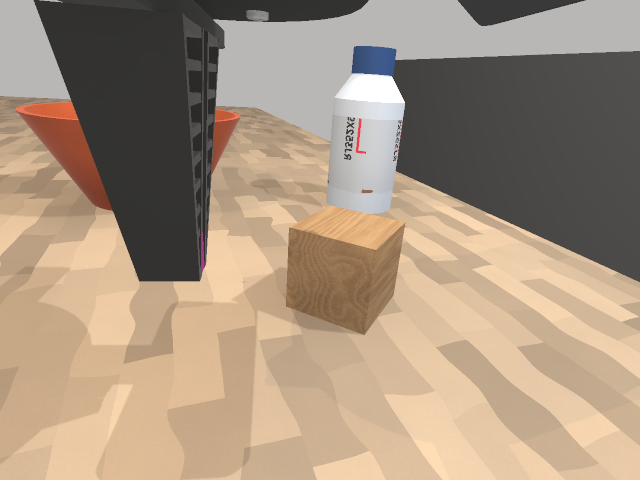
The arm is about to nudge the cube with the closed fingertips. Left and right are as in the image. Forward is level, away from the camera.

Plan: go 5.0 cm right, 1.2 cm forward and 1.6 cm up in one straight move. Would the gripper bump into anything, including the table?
No.
